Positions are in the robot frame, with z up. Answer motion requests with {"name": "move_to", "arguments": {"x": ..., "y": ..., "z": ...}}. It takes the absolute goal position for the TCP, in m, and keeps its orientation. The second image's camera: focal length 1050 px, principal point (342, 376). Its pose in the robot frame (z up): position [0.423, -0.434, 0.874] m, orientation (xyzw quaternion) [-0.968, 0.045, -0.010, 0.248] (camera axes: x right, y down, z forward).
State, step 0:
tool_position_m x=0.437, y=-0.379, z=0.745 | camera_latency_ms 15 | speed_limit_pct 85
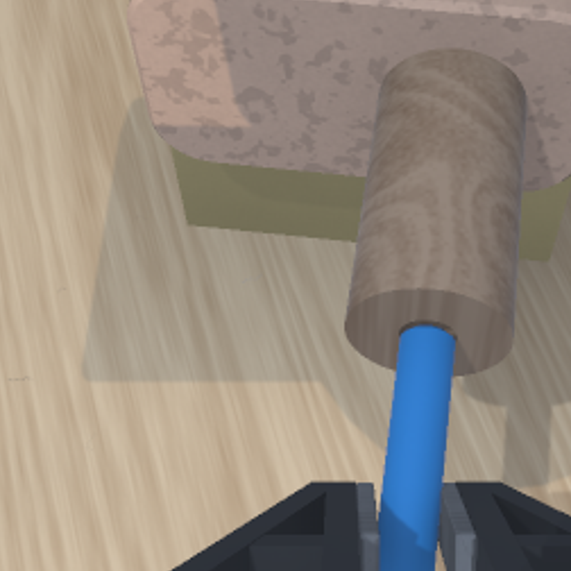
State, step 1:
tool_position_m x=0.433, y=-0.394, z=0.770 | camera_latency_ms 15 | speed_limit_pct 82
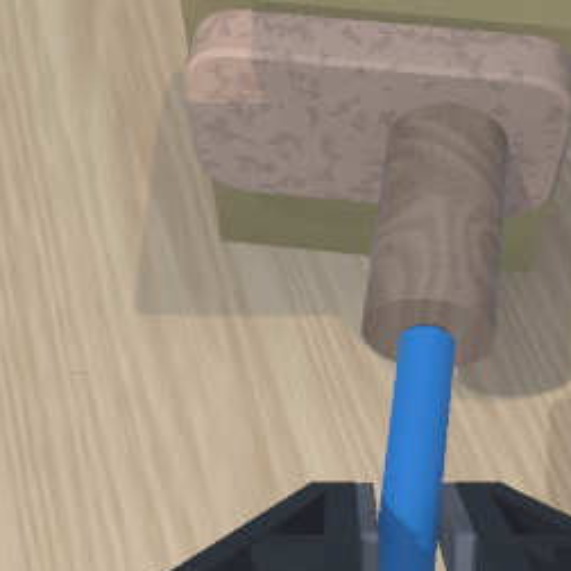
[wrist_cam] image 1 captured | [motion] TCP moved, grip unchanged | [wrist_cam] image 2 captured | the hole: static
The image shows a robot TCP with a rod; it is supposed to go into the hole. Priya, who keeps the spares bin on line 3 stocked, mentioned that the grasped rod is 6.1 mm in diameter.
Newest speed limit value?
82%

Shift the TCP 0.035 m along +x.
{"name": "move_to", "arguments": {"x": 0.468, "y": -0.394, "z": 0.770}}

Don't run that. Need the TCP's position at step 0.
x=0.437, y=-0.379, z=0.745

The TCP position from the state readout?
x=0.433, y=-0.394, z=0.770
